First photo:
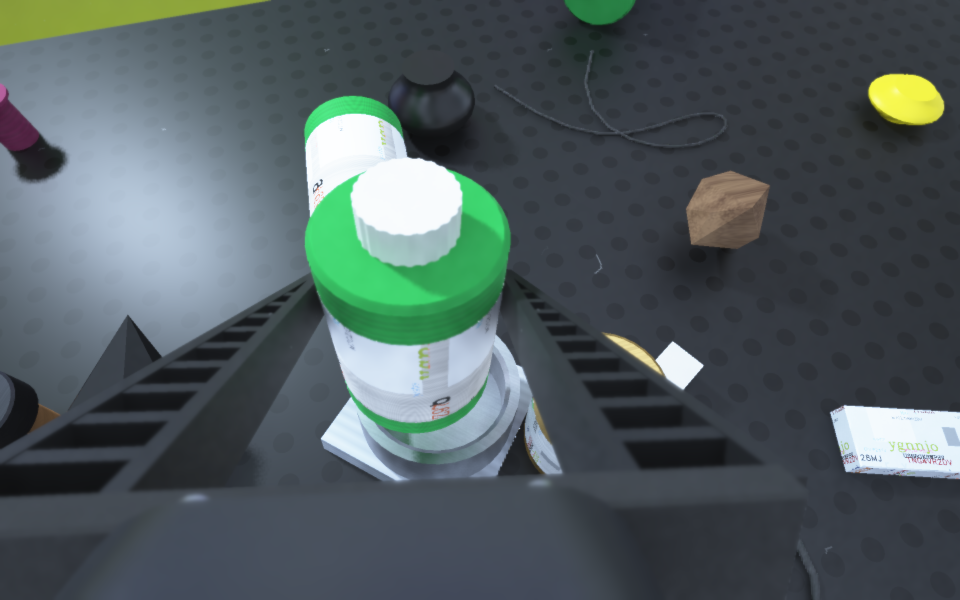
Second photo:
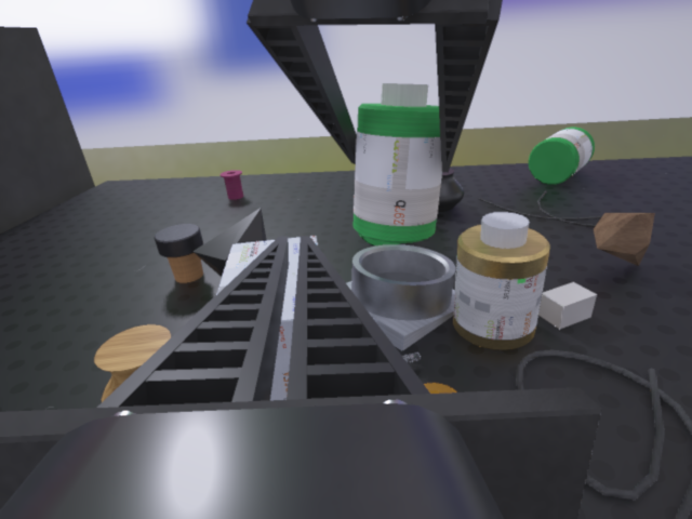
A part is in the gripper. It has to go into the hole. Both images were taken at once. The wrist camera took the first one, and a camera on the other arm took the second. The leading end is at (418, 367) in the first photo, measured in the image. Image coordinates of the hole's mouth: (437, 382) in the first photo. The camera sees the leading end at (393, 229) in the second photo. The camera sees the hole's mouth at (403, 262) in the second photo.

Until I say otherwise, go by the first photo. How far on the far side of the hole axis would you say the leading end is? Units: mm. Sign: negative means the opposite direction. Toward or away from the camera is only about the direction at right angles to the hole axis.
-6.4
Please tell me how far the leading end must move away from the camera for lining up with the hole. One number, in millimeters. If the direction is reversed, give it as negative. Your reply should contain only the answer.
6.4
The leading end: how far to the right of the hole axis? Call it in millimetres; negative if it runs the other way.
-8.0
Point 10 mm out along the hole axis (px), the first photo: (437, 371)
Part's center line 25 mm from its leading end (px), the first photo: (416, 334)
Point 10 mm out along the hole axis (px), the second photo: (404, 249)
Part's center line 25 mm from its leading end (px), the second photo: (396, 194)
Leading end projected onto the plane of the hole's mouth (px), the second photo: (390, 264)
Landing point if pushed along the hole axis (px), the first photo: (419, 396)
